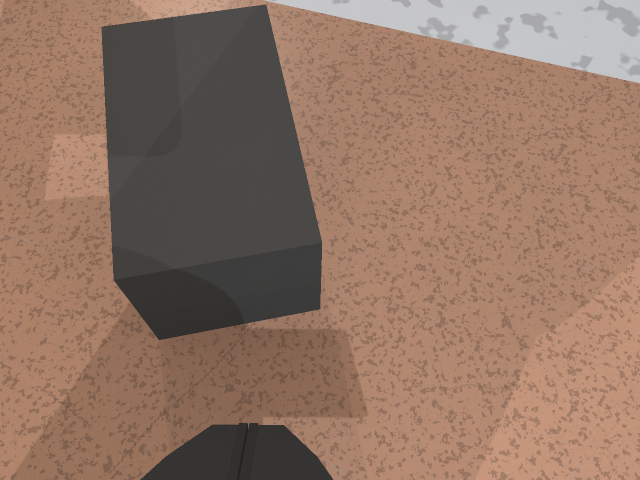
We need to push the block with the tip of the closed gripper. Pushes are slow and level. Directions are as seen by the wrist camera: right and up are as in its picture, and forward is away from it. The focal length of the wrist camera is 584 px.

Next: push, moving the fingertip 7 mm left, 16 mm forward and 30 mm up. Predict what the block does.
It slides along with almost no turn.

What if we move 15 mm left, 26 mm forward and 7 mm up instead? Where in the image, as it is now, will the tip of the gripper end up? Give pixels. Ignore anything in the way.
(189, 365)
